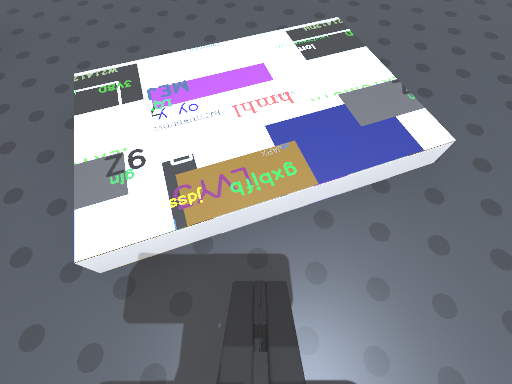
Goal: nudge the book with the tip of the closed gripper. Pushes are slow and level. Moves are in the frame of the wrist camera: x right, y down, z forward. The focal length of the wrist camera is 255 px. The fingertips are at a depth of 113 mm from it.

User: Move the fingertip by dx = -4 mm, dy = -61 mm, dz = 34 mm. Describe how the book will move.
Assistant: It slides along with almost no turn.

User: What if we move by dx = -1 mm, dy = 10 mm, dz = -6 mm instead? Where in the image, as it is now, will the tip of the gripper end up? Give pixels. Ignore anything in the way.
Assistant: (256, 321)

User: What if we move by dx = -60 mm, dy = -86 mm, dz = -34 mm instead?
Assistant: (67, 57)
